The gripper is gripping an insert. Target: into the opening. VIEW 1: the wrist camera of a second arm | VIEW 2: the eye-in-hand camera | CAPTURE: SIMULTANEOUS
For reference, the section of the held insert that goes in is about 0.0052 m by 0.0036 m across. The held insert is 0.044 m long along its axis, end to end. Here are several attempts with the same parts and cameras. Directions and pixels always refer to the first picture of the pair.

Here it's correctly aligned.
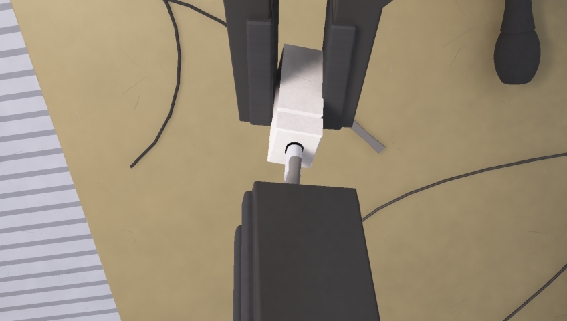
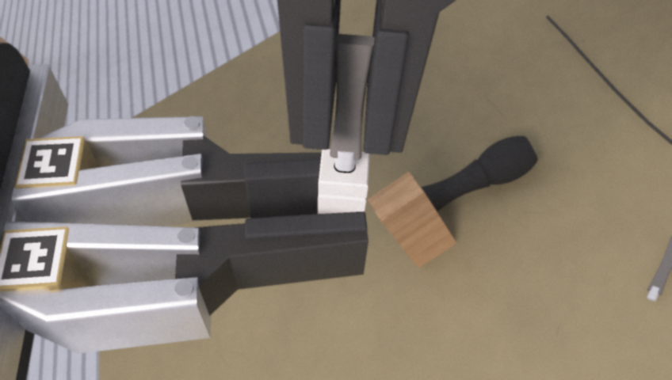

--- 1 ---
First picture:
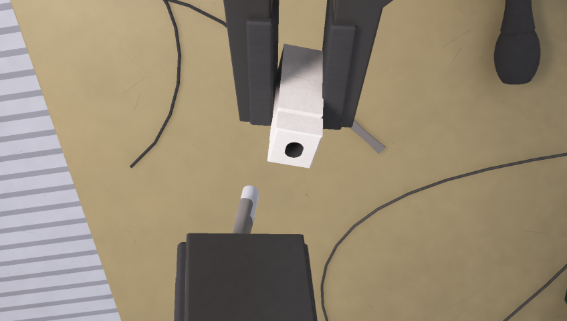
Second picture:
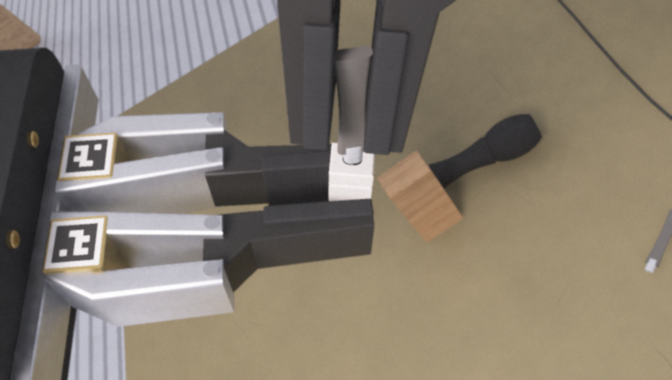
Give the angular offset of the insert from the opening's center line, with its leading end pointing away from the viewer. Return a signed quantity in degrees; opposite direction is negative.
+3
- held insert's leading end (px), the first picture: (251, 192)
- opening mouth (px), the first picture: (294, 150)

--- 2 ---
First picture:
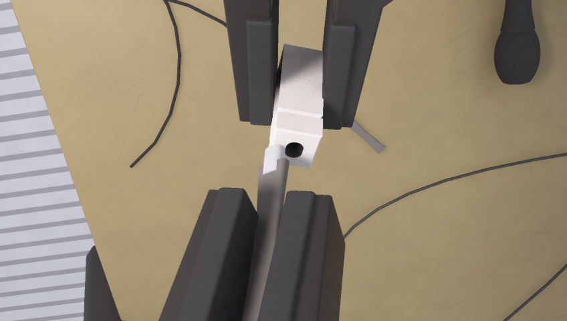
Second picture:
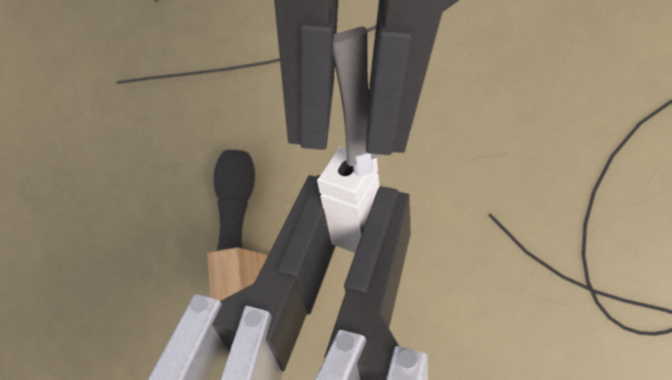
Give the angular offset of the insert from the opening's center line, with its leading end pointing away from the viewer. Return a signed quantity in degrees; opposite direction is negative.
0
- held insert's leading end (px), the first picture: (275, 149)
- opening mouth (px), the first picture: (294, 150)
